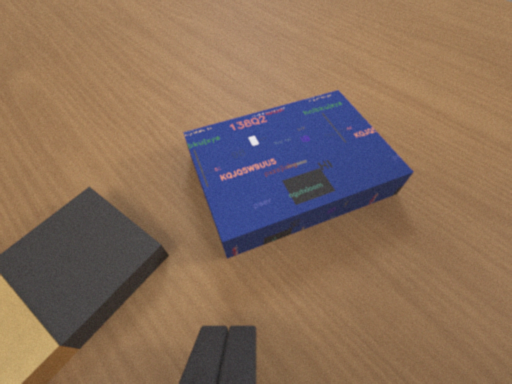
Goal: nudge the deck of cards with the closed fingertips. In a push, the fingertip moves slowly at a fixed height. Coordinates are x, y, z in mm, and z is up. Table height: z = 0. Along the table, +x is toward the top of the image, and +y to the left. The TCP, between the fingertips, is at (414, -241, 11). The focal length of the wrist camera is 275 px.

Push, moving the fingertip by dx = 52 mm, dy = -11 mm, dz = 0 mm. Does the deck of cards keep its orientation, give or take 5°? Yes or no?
No

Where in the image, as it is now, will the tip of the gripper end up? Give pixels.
(259, 209)

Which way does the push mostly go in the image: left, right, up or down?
up

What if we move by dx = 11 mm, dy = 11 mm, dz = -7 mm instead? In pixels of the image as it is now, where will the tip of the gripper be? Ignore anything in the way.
(202, 311)

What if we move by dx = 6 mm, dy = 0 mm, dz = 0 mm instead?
(229, 321)
